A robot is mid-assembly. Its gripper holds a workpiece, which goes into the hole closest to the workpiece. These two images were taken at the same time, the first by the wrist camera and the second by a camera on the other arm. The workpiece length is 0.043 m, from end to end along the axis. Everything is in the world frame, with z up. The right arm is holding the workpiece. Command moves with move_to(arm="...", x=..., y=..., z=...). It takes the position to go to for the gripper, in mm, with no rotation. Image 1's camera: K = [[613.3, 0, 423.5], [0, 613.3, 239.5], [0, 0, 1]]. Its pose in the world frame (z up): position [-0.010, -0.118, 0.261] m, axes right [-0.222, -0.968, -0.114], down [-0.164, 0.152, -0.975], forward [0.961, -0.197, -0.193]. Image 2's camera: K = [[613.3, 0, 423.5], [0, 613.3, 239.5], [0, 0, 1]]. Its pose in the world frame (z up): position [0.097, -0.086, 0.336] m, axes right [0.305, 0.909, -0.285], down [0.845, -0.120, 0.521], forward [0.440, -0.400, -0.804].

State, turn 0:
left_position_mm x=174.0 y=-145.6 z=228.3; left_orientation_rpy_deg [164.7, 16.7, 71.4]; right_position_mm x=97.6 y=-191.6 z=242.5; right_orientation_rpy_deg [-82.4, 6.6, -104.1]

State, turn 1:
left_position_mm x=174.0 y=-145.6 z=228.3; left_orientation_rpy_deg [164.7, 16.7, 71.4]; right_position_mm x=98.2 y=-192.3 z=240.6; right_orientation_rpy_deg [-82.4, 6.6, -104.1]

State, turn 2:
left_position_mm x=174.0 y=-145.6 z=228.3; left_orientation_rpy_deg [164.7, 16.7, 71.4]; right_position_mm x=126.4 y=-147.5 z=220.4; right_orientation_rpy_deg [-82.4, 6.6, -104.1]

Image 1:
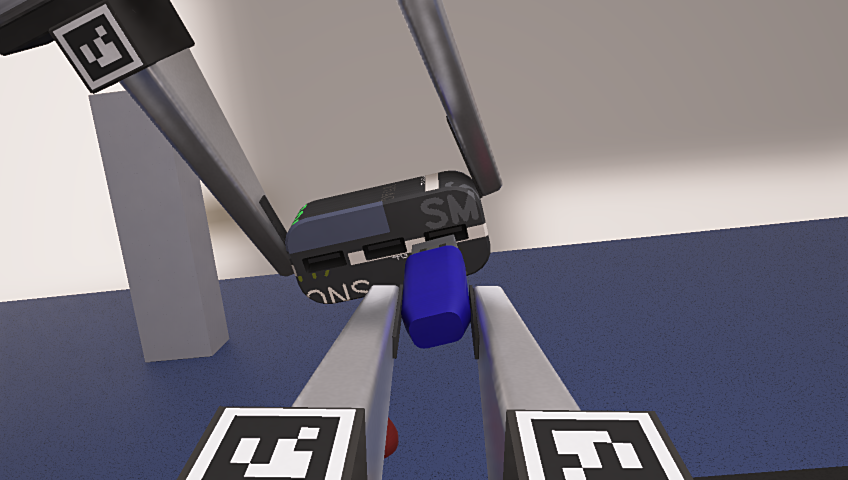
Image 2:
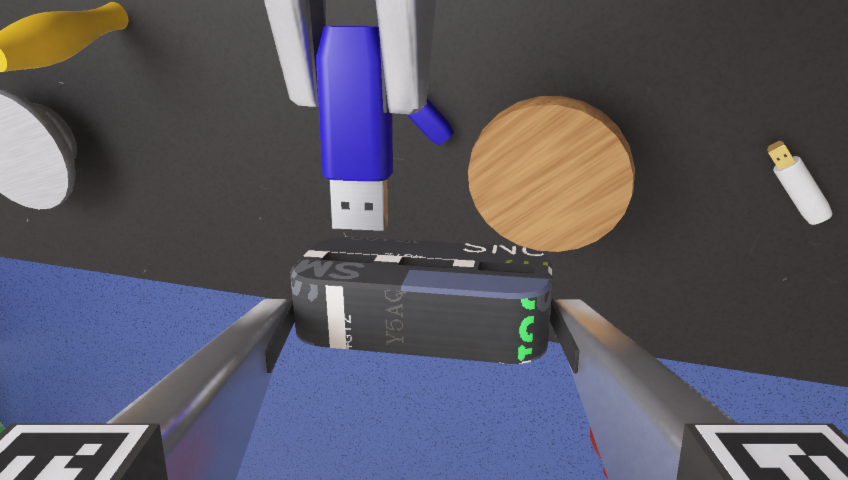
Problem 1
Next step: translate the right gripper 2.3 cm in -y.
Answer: move_to(arm="right", x=126.4, y=-170.5, z=220.4)
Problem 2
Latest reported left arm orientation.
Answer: [164.7, 16.7, 71.4]
